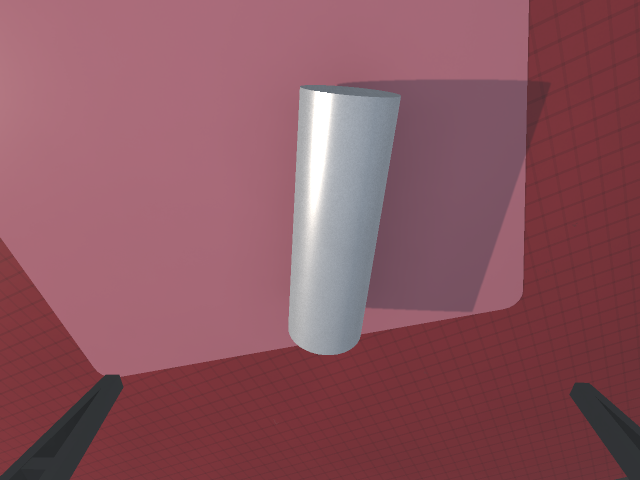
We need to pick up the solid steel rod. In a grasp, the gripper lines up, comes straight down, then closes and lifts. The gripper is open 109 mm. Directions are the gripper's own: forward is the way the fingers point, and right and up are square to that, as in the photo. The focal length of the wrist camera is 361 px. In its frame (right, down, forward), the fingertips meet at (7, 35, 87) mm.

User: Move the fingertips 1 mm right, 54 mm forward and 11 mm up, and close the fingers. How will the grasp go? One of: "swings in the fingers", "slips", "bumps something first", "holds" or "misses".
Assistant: misses
